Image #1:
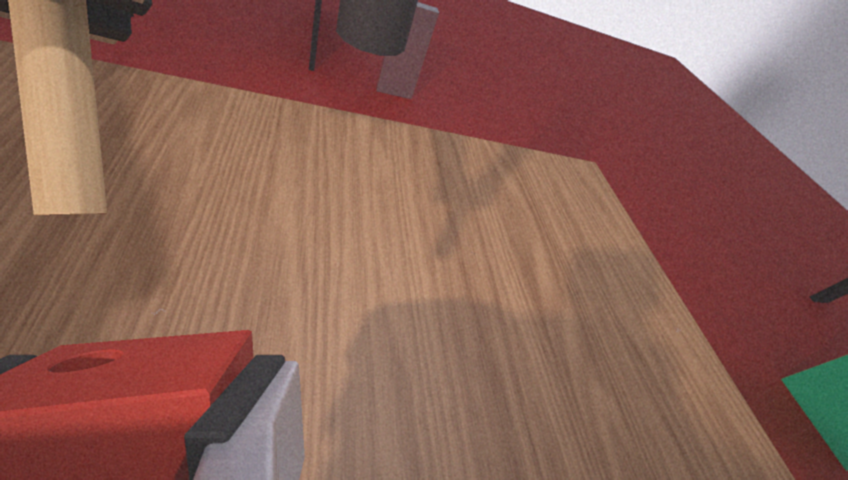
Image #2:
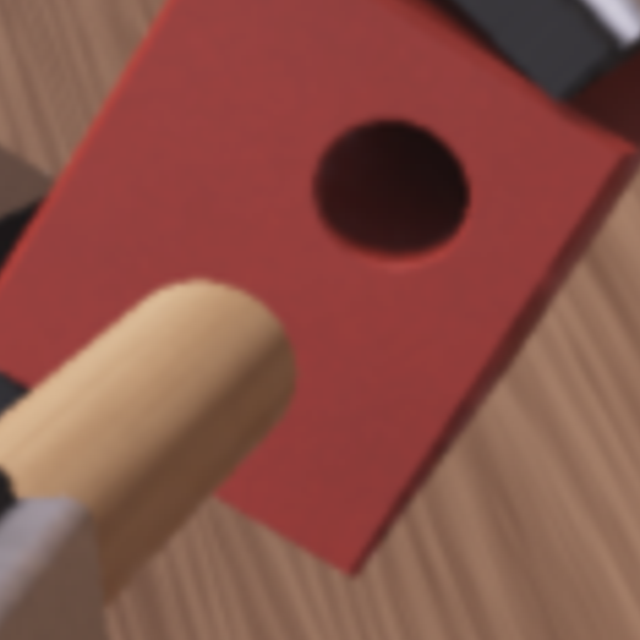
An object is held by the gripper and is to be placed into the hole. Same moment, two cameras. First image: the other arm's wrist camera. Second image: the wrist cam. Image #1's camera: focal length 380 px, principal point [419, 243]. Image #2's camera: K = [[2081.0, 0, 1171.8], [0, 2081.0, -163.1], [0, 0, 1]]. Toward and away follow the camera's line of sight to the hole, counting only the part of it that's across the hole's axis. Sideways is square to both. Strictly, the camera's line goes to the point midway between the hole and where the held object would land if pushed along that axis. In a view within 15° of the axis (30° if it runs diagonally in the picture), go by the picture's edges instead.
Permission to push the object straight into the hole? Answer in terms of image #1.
Yes. It's lined up and straight, so slide it straight in.
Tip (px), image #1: [72, 214]
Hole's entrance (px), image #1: [87, 360]
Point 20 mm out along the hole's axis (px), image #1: [75, 245]
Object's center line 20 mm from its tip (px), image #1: [58, 90]
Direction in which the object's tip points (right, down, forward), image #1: [0.03, 1.00, 0.09]
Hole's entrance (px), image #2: [392, 194]
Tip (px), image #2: [206, 367]
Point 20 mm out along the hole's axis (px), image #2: [253, 325]
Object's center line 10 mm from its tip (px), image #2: [107, 460]
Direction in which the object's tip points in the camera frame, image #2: [-0.01, -0.17, 0.98]
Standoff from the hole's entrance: 25 mm
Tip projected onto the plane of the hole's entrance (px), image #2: [390, 193]
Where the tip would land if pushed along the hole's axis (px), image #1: [87, 360]
